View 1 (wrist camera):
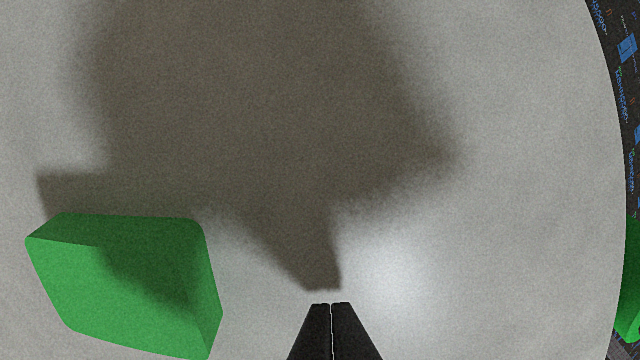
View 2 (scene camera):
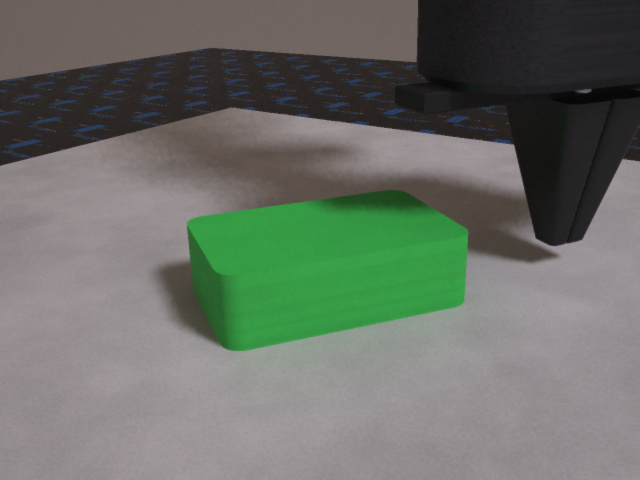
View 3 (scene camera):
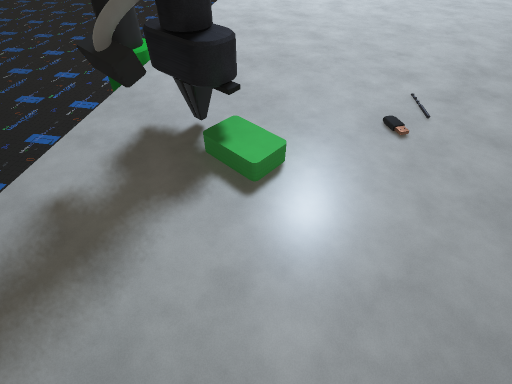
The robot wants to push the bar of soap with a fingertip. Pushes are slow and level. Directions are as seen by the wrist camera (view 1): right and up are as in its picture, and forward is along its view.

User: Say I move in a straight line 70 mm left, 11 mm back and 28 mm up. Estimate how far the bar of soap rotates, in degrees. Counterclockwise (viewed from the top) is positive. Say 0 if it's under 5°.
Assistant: 23

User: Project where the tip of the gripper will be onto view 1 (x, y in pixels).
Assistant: (138, 235)

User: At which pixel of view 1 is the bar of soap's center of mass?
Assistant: (118, 284)

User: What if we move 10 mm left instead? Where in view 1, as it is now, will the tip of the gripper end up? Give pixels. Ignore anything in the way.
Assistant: (302, 310)

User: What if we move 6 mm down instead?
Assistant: (331, 324)

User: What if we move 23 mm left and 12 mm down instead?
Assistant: (271, 336)

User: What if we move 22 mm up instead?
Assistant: (331, 255)
